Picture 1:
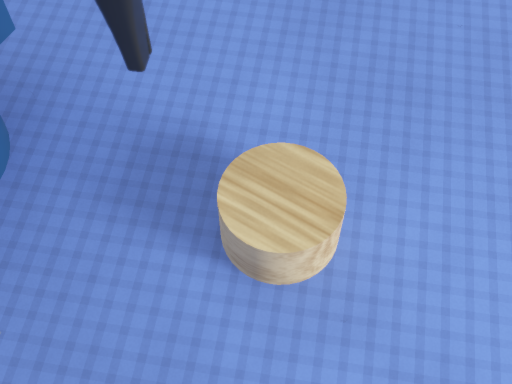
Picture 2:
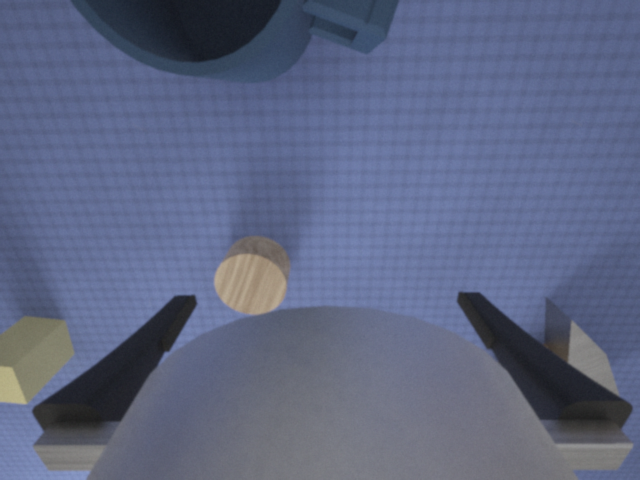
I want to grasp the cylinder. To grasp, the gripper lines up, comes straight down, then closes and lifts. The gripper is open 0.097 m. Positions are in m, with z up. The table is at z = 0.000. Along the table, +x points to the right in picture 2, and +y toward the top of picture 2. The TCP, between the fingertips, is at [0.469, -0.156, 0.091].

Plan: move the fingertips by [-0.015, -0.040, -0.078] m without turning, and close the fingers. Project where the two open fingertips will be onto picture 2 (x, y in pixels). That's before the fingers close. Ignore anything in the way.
[228, 277] and [376, 276]

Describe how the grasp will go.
A finger hits the cylinder on the way in.
